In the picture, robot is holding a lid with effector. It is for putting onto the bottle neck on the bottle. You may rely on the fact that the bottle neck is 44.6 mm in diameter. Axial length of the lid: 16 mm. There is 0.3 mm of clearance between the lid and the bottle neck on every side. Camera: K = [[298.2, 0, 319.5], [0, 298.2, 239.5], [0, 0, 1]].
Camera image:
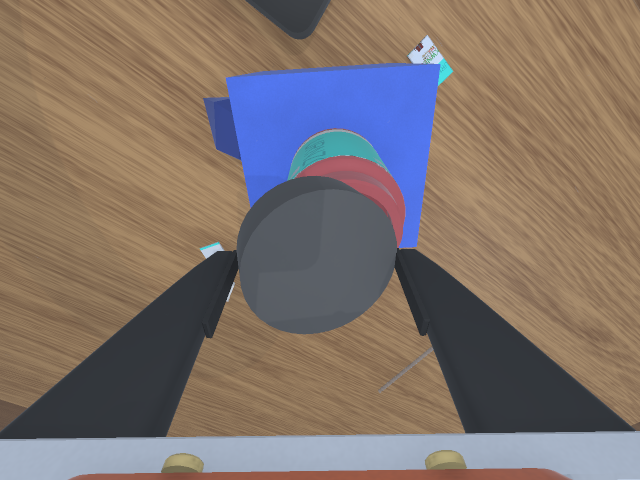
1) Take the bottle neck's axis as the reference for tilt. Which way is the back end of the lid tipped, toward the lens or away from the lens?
Toward the lens
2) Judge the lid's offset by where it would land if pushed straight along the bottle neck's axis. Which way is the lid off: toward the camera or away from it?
Toward the camera, 4.0 mm.
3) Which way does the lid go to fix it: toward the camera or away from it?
Away from the camera, 4.0 mm.
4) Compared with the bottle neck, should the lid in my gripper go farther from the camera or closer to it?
It should go farther from the camera.
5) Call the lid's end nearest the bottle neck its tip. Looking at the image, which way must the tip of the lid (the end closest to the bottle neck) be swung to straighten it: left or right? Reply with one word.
right
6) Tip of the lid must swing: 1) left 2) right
2
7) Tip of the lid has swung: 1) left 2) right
1
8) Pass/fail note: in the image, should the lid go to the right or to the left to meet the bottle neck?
To the right
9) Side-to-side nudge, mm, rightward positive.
12.9 mm
